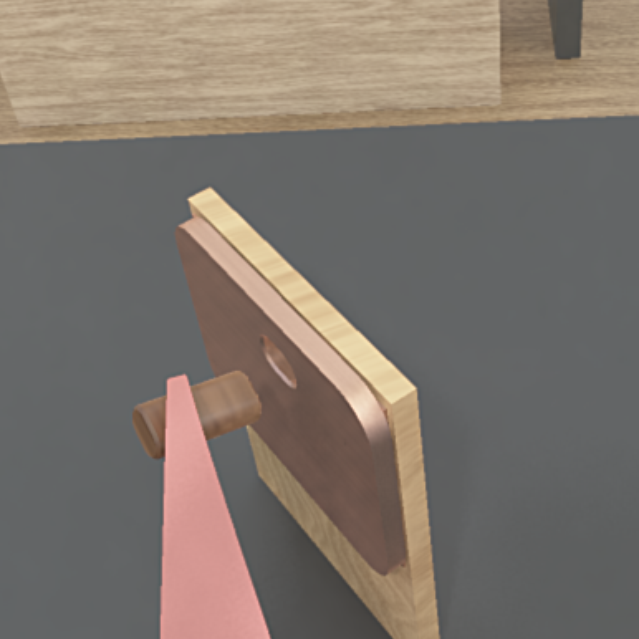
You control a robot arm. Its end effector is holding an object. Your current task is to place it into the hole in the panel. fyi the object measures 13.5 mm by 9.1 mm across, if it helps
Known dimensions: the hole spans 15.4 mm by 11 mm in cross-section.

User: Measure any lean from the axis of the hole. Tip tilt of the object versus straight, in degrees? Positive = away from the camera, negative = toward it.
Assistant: +14°
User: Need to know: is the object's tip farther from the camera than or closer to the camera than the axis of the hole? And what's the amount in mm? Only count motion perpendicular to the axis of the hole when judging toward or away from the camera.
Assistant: 3.7 mm closer
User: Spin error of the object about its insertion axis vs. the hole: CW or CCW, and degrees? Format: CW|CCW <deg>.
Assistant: CW 24
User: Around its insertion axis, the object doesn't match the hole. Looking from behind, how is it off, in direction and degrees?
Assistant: Clockwise by 24°
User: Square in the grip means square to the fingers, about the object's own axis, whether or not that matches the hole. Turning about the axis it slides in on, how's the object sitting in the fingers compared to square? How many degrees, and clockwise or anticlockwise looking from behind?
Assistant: 24 degrees clockwise
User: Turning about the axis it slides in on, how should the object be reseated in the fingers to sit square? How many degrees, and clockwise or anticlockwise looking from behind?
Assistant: 24 degrees anticlockwise
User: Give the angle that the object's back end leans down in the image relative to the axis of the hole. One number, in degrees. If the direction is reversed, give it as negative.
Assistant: -10
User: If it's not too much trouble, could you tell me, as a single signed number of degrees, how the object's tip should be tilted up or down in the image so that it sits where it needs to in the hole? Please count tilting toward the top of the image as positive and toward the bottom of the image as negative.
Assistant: +10°
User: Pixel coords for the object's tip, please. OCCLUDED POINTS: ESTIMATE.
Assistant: (248, 395)
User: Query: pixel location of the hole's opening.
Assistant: (278, 361)
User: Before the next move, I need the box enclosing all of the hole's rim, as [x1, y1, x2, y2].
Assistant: [261, 337, 295, 385]
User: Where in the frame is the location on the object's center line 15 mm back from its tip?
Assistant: (195, 414)
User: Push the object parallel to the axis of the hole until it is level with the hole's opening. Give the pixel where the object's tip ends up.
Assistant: (288, 371)
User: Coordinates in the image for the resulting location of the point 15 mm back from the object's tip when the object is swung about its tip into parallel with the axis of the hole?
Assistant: (195, 427)
